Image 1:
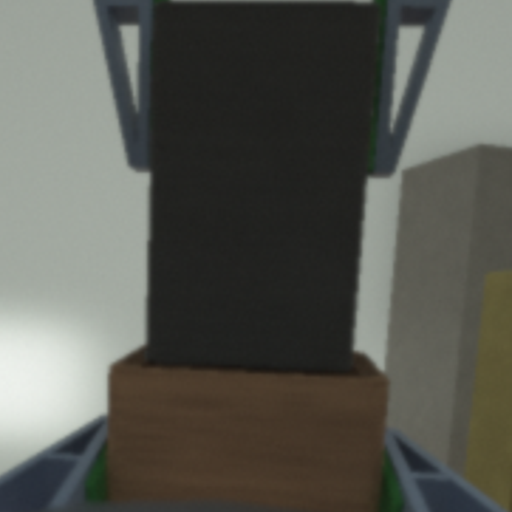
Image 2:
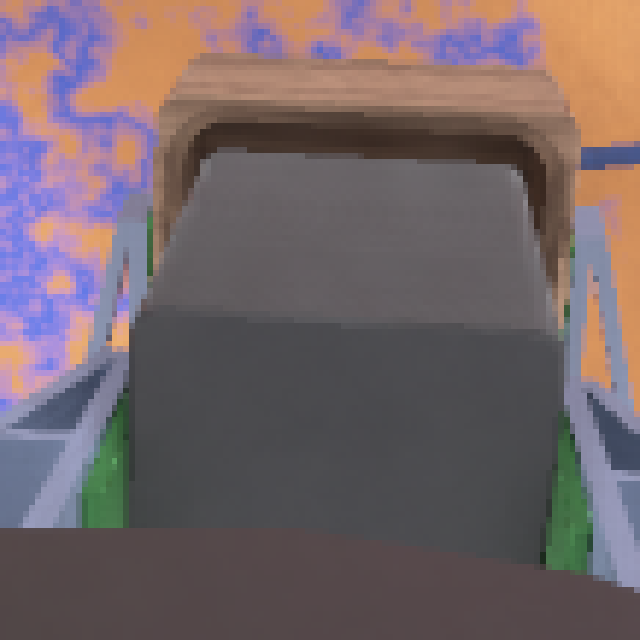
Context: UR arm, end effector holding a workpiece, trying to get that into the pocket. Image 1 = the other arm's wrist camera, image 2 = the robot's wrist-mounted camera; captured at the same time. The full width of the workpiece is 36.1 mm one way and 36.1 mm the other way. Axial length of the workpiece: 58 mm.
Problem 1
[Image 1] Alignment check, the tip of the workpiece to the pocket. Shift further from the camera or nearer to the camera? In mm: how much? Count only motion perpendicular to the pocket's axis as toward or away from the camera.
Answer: 0.3 mm further
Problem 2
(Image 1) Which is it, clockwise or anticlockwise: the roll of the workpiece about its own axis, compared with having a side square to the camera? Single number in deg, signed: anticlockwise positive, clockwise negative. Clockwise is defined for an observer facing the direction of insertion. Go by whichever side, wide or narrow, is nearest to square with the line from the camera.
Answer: -2
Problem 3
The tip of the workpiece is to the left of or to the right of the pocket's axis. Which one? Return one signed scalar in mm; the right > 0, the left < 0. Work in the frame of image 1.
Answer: -0.2
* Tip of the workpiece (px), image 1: [250, 356]
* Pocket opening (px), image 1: [251, 357]
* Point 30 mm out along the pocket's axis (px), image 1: [259, 195]
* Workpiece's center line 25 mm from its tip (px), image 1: [257, 221]
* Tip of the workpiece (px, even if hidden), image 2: [352, 309]
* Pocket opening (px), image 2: [354, 307]
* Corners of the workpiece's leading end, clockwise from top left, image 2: [205, 152], [521, 168], [493, 461], [196, 440]
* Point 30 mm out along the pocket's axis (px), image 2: [346, 396]
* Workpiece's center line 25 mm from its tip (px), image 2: [346, 385]
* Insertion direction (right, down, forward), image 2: [0.12, -0.34, 0.93]
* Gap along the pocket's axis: 0.4 mm
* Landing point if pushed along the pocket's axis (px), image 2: [352, 309]
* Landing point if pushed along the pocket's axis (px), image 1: [250, 358]
